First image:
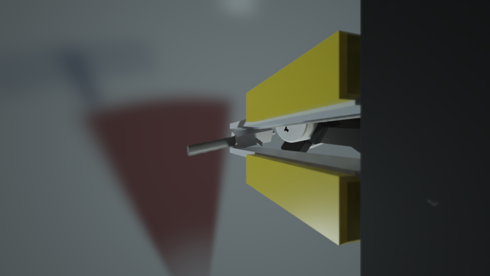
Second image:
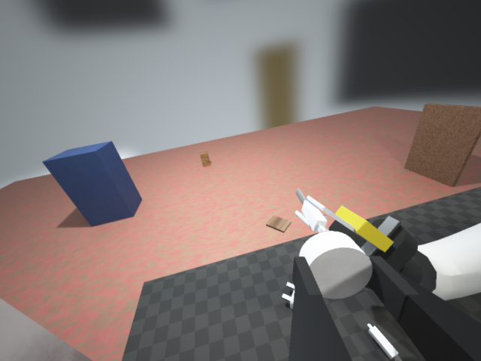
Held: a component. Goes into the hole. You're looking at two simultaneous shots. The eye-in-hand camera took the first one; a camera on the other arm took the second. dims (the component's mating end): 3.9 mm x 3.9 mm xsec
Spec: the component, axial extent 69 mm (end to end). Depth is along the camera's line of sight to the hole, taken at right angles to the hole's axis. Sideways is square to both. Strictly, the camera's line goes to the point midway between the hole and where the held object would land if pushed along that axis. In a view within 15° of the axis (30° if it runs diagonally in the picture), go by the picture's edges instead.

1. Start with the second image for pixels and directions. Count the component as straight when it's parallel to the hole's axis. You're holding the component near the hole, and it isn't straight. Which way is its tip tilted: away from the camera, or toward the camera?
away
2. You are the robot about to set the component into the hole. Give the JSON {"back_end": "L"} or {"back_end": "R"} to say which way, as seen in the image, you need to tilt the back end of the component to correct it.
{"back_end": "L"}
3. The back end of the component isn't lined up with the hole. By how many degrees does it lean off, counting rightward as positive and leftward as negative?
+2°
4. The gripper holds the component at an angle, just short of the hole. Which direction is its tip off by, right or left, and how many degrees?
Left, 2 degrees
